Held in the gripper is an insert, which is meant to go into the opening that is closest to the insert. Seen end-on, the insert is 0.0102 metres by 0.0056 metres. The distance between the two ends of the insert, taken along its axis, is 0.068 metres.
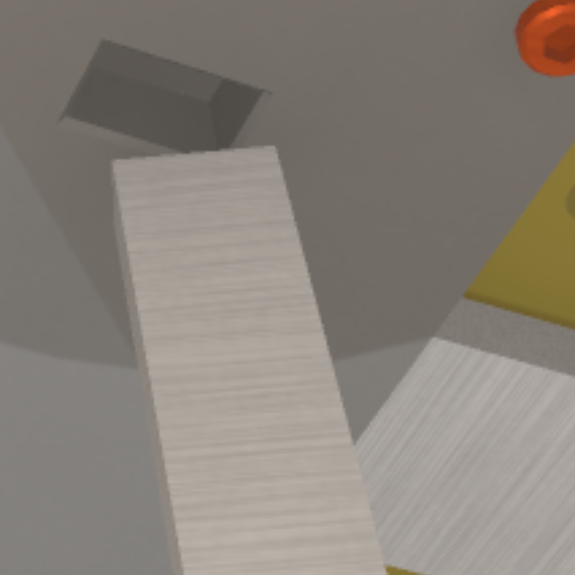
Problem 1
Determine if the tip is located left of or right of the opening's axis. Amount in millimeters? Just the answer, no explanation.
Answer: Right, 1.0 mm

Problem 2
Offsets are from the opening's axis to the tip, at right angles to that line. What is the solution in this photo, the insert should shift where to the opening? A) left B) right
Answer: A

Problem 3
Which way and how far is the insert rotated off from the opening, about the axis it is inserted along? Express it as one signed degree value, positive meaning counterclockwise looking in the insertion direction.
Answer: +26°

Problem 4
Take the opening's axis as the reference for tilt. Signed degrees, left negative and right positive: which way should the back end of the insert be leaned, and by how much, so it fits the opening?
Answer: -2°

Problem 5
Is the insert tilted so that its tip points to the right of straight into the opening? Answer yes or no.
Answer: no

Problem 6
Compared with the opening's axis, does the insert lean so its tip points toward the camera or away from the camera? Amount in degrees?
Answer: Toward, 3°

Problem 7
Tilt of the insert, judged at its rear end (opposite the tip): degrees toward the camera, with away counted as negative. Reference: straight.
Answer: -3°

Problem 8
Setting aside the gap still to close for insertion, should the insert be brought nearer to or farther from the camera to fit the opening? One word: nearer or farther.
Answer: nearer

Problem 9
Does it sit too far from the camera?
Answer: Yes.

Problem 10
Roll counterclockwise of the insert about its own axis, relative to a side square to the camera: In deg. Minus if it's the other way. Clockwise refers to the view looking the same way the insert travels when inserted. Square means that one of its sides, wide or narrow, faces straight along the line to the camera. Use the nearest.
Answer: -9

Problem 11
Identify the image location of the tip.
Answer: (193,185)

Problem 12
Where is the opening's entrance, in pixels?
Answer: (164,109)

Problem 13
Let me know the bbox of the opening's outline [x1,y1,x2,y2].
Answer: [66, 47, 264, 168]

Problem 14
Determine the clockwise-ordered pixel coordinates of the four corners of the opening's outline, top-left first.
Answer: (106,47), (264,96), (220,168), (66,121)

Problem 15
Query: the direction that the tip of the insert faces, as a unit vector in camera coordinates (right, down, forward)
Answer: [-0.02, -0.64, 0.77]

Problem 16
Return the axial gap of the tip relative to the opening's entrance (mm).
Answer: 3.5 mm

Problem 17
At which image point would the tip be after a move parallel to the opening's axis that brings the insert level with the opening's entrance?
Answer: (187,151)

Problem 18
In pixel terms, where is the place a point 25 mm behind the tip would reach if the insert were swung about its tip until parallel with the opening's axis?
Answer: (239,477)
